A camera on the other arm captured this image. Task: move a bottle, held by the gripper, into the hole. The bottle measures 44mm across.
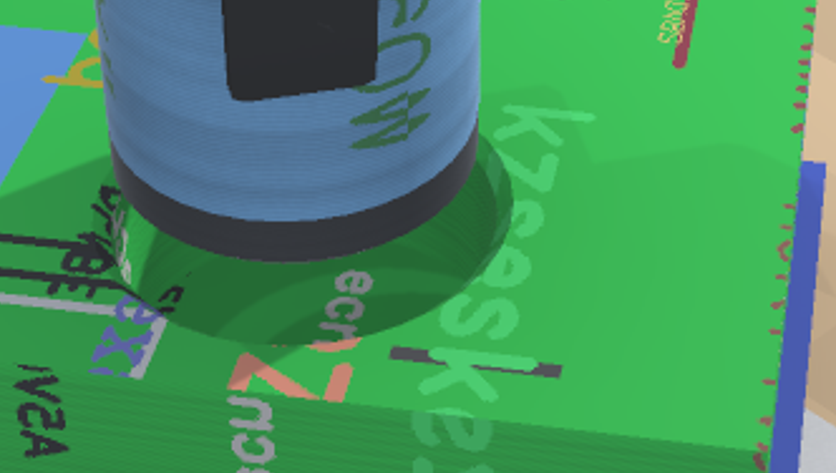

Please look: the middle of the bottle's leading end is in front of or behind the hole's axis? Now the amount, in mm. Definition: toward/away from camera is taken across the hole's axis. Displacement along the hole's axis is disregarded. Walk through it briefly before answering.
Lower end at (297,153), hole at (305,202)
Gap along the axis ≈ 7.2 mm
Pushed straight in, it lands at (299,199)
Its miss has a component of 3.7 px away from the viewer
Scale that way ≈ 5.11 px/mm
Offset = 3.7 / 5.11 = 0.7 mm
Answer: Behind, 0.7 mm

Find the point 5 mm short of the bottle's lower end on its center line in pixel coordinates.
(295,121)

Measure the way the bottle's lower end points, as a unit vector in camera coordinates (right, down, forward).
[-0.05, 0.82, 0.57]

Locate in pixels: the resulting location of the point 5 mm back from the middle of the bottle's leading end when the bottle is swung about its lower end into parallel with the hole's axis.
(295,120)

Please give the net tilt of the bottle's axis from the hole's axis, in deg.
1 degree
